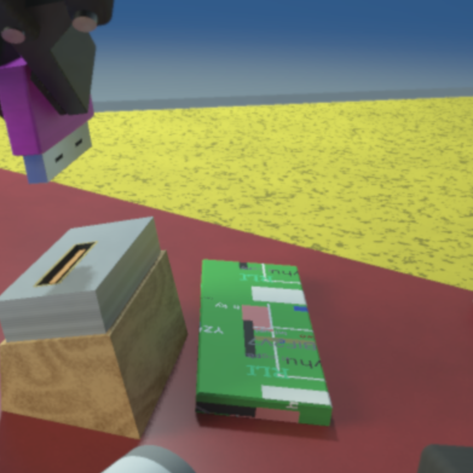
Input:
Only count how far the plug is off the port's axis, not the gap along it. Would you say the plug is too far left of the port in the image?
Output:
No
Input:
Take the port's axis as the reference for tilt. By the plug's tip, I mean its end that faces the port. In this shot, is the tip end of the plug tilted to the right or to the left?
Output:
It's tilted to the left.
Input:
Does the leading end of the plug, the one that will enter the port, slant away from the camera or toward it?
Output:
away
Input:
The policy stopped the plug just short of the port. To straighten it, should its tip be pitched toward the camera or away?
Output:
Its tip should be pitched toward the camera.
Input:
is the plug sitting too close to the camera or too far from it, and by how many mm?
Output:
too far from the camera, 2 mm
